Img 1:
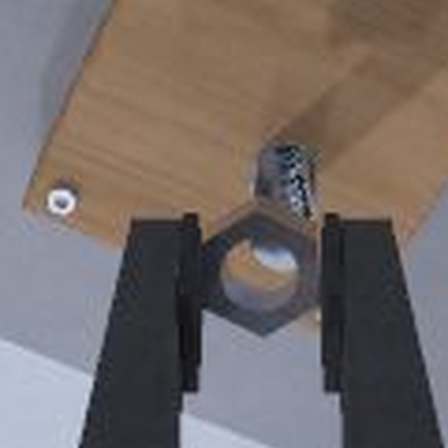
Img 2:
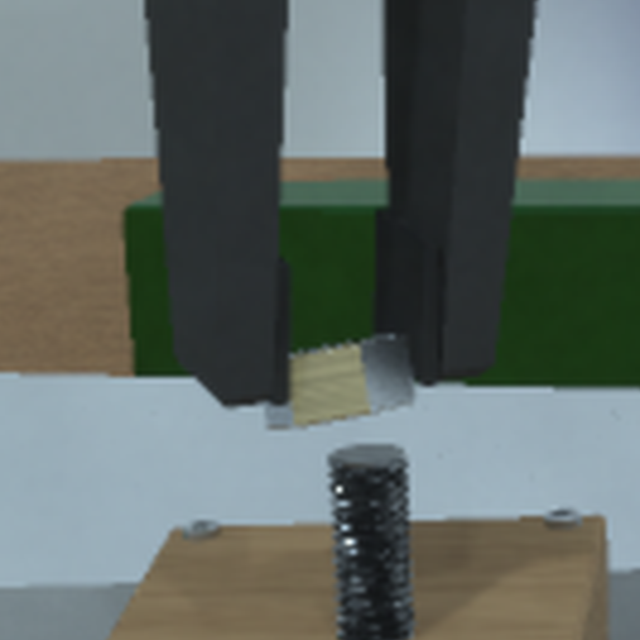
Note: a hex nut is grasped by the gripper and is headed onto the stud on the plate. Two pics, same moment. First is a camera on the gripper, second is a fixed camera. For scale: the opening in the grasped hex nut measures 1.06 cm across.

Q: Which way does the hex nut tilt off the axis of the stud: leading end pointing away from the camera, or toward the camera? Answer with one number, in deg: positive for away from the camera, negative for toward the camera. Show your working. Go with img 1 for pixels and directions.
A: Leading end at (264, 255)
10 mm back along its center line: (258, 279)
If it were straight, that would be at (262, 294)
The difference has a component of 13.9 px toward the camera
At about 6.16 px/mm, that's 13.9 / 6.16 = 2.3 mm
Its tail end leans asin(2.3 / 10) = 13° that way, so its leading end points away from the camera
Final answer: 13
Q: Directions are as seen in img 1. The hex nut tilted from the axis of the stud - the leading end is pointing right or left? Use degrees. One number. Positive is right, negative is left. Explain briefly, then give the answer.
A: Leading end at (264, 255)
10 mm back along its center line: (258, 279)
If it were straight, that would be at (262, 294)
The difference has a component of 4.4 px left
At about 7.38 px/mm, that's 4.4 / 7.38 = 0.6 mm
Its tail end leans asin(0.6 / 10) = 3° that way, so its leading end points right
Final answer: 3
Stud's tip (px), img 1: (283, 244)
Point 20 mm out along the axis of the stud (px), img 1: (281, 322)
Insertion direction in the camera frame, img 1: [0.03, -0.55, 0.84]
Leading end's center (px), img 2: (342, 416)
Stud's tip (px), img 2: (367, 453)
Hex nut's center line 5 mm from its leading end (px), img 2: (334, 376)
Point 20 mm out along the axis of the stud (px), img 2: (359, 292)
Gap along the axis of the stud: 4.8 mm
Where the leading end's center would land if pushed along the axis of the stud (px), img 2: (344, 454)
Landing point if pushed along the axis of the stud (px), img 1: (265, 237)
